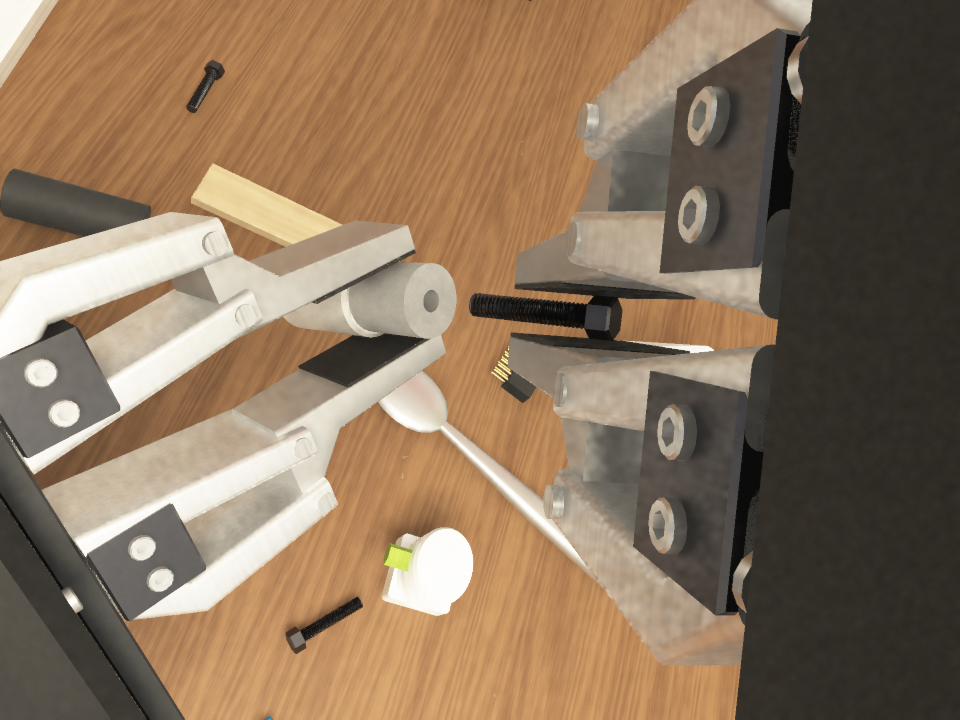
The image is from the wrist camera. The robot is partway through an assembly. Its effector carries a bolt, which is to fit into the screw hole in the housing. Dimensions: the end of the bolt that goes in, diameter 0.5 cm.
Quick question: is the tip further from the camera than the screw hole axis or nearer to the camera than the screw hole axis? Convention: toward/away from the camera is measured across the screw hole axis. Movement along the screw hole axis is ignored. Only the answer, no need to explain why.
Nearer

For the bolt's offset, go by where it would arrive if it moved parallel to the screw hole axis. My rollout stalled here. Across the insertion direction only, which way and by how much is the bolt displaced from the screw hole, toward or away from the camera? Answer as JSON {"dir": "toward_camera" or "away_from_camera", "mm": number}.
{"dir": "toward_camera", "mm": 8.9}

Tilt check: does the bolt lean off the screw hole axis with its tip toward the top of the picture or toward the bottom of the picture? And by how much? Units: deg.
Up, 1°

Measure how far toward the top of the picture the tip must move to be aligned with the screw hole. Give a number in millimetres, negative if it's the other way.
0.0

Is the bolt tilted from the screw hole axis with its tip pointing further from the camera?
No
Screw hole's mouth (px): [431, 301]
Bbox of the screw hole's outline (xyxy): [423, 289, 438, 312]
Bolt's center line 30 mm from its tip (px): [614, 319]
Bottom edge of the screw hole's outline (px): [430, 312]
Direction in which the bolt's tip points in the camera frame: [-0.87, -0.13, 0.47]
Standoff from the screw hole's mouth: 20.8 mm
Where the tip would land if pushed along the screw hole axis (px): [403, 298]
